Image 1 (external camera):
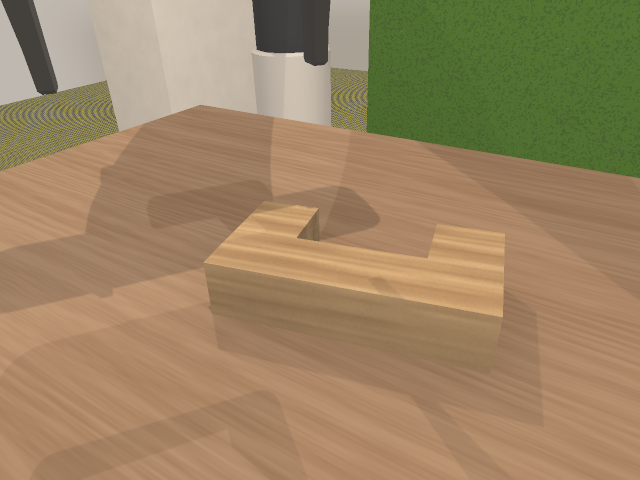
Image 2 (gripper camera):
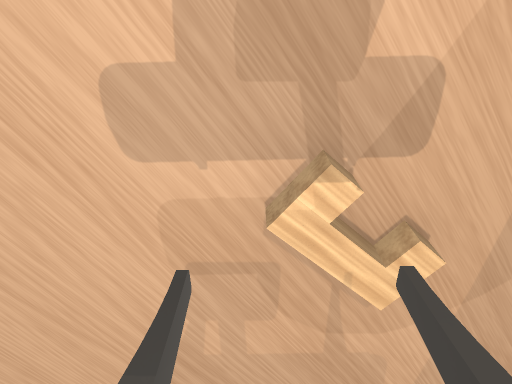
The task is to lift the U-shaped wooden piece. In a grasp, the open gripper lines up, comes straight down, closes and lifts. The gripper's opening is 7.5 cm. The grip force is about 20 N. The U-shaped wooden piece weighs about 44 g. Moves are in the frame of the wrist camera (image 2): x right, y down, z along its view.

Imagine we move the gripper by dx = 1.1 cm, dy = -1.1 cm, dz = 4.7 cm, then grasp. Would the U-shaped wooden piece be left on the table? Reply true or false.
true

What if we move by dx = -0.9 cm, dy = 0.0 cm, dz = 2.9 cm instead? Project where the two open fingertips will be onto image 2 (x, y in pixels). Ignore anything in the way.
(183, 262) and (350, 259)

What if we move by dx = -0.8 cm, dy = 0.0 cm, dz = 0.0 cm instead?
(167, 279) and (375, 275)

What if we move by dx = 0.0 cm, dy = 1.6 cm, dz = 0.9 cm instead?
(195, 313) and (387, 310)
